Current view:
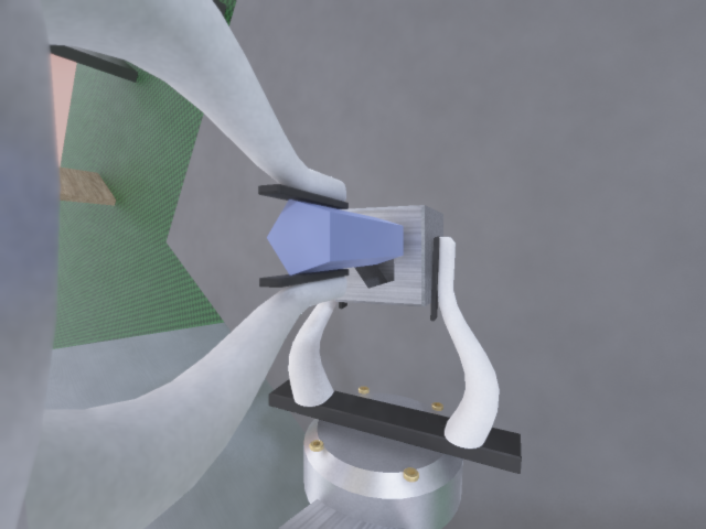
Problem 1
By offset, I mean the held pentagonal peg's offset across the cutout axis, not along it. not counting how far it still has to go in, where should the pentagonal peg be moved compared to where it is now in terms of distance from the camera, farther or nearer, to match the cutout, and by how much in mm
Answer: farther, 5.2 mm
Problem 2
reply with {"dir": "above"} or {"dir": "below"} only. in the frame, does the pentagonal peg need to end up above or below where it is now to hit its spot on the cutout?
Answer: {"dir": "below"}
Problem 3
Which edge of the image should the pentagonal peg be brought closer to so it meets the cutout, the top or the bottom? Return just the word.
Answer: bottom
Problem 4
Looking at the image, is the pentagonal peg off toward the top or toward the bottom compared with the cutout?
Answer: It's off toward the top of the image.
